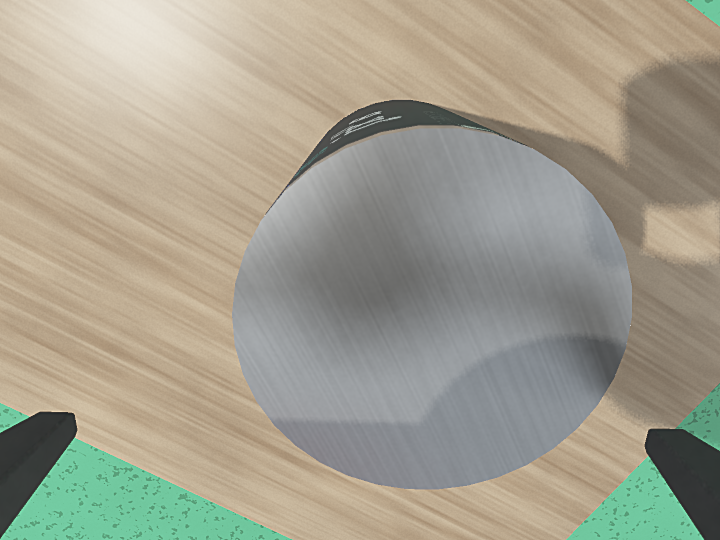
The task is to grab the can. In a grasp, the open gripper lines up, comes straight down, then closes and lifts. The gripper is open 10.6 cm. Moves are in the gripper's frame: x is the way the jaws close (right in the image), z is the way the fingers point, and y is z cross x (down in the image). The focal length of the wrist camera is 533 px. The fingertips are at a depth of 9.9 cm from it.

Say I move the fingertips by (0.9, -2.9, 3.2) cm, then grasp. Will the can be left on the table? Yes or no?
No

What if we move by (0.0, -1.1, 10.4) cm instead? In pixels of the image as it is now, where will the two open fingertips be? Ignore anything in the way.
(219, 221) and (511, 228)

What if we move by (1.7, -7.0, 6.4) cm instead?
(226, 40) and (644, 49)

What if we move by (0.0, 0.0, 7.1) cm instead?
(193, 283) and (534, 292)

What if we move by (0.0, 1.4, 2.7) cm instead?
(143, 401) and (579, 413)
